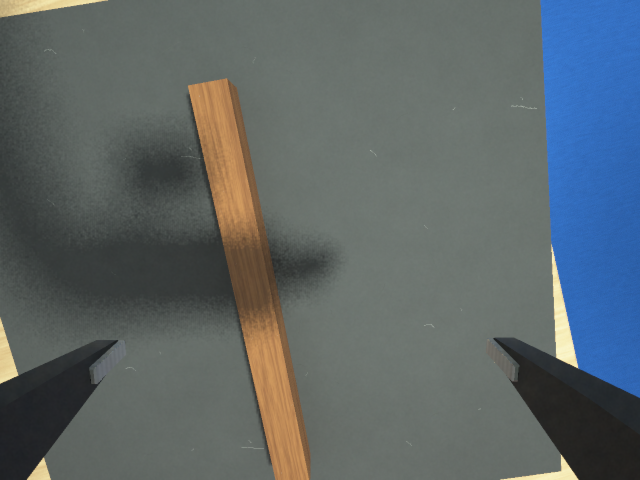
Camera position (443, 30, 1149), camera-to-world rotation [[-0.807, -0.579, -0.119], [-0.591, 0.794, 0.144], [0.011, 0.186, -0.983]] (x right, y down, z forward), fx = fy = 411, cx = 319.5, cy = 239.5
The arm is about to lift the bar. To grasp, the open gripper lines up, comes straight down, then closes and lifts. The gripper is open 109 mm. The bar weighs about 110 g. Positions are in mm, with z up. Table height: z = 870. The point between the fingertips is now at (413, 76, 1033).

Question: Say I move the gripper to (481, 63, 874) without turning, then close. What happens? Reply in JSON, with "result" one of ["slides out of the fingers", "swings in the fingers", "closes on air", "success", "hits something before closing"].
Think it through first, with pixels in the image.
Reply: Open fingertips: (155, 167) and (322, 167)
Their height above the table: 4 mm
Way in: clear.
The fingers overlap it by 26 mm from their tips.
Width at the pads: 23 mm
Once gripped, the pads press on it about 10° from head-on.
Weight: about 110 g
Center of mass: (258, 296), 86 mm horizontally from the middle of where it's gripped
The pads can hold that.
Answer: {"result": "success"}
